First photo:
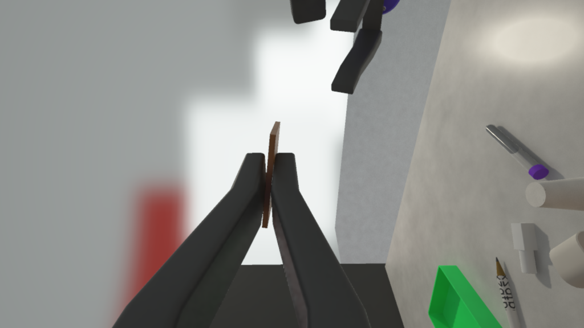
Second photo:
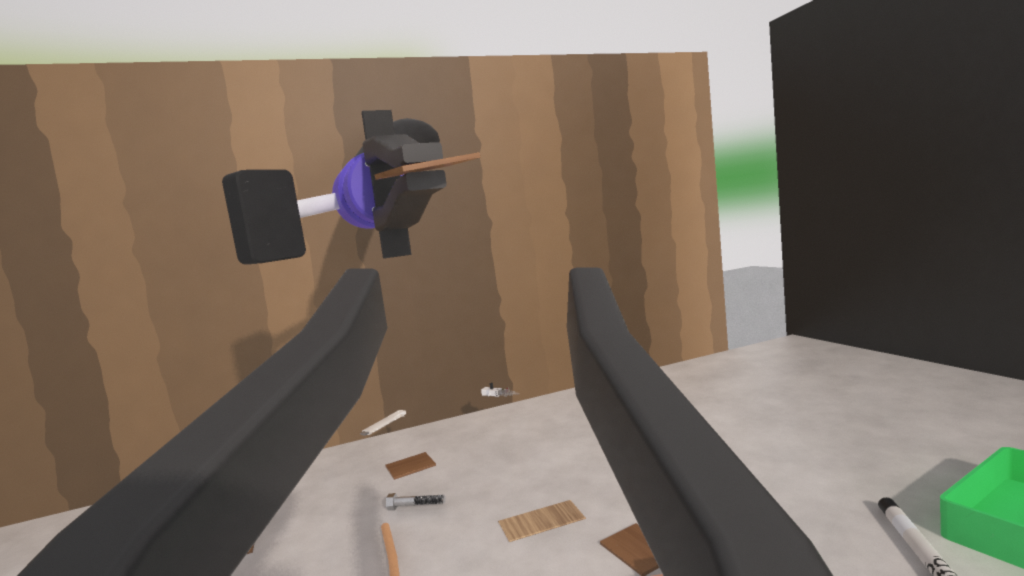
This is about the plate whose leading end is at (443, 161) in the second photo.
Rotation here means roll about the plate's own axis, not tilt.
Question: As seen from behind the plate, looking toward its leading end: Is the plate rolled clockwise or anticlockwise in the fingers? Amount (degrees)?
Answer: 7° clockwise
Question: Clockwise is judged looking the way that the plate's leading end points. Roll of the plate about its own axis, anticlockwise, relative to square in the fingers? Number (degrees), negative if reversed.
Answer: -7
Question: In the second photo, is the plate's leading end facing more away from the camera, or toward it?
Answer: toward
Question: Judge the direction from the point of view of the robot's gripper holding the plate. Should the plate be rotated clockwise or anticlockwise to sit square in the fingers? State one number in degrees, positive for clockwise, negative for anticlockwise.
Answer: -7
